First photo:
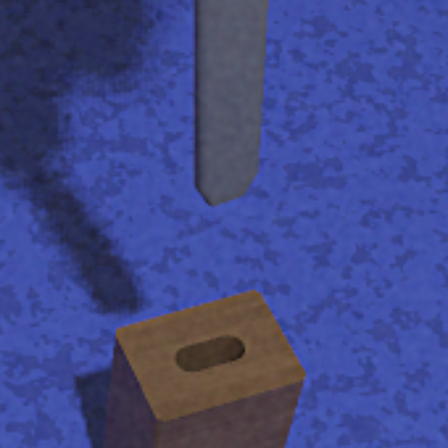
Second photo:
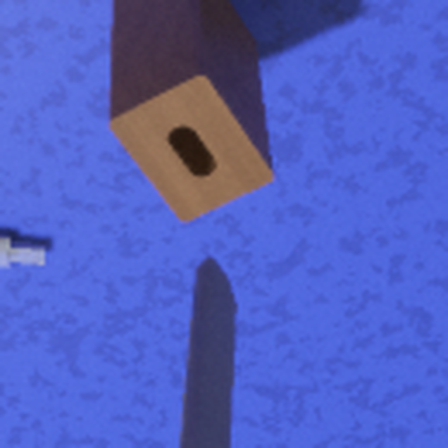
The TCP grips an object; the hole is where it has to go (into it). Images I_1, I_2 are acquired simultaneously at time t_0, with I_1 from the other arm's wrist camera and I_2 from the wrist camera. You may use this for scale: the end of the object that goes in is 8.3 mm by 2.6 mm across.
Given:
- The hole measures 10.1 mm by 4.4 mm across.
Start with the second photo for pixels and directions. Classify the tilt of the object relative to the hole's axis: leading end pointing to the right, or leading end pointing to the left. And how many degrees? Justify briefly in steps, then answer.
Leading end at (217, 271)
30 mm back along its center line: (206, 426)
If it were straight, that would be at (229, 445)
The difference has a component of 21.9 px to the left
At about 8.95 px/mm, that's 21.9 / 8.95 = 2.4 mm
Its tail end leans asin(2.4 / 30) = 5° that way, so its leading end points to the right
So: right, 5°
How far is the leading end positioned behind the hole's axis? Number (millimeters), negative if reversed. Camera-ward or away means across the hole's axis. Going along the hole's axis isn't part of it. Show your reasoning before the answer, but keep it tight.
The second photo: leading end at (217, 271), hole at (192, 151)
The first photo: leading end at (225, 197), hole at (210, 353)
Let g be the gap along the axis, d the offset away from the second photo's camera, and s the offset to the right in the second photo
s ≈ 2.4 mm
In the second photo it looks 15.6 mm out along the axis: 0.58 g + 0.81 d - 0.01 s = 15.6
In the first photo it looks -1.9 mm across the axis (right is positive): 0.99 d - 0.1 s = -1.9
Solving: g = 29.3 mm, d = -1.7 mm
So: -1.7
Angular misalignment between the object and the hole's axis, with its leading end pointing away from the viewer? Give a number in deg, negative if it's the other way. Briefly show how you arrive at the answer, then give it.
If it were straight, the object would be seen about 41° from end-on
It's seen about 35° from end-on
Its tail end leans 41 - 35 = 6° toward the viewer, so its leading end points away from the viewer
So: 6
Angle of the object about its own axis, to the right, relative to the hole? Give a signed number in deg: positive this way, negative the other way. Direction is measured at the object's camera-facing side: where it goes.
0
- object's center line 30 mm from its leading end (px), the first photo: (231, 23)
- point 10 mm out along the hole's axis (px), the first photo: (219, 308)
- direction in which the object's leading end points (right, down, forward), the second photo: [0.07, -0.53, 0.84]
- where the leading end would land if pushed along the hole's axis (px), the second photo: (208, 141)
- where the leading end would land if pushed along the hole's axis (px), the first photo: (199, 338)
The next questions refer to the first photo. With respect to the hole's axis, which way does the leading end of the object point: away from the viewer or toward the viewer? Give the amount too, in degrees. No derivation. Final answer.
away, 5°
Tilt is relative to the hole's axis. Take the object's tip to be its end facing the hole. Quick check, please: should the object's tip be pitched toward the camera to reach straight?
Yes
